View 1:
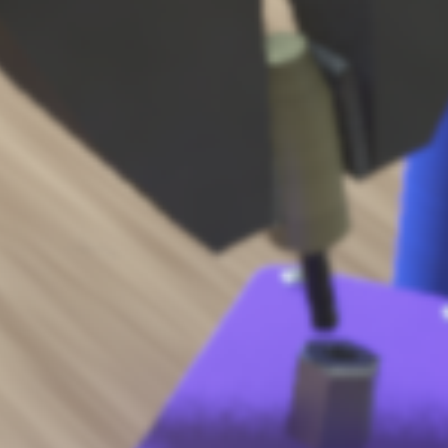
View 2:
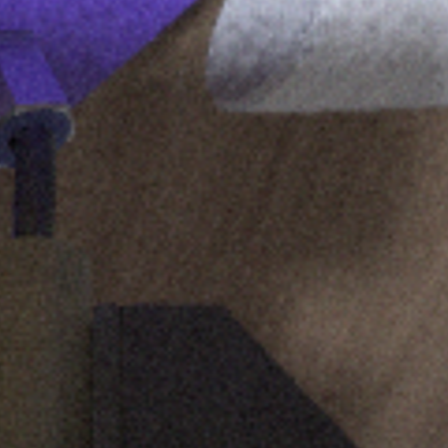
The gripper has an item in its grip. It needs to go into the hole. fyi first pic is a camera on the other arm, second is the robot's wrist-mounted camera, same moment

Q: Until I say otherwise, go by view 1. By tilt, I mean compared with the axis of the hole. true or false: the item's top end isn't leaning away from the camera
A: true
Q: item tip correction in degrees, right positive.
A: -14.4
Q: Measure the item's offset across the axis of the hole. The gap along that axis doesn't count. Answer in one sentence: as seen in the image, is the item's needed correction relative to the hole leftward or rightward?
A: Its needed correction is rightward.
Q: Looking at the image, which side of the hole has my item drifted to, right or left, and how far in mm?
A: Left, 1.9 mm
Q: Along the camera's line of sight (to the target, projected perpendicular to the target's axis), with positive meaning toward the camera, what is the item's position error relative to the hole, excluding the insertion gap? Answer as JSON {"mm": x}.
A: {"mm": -2.3}
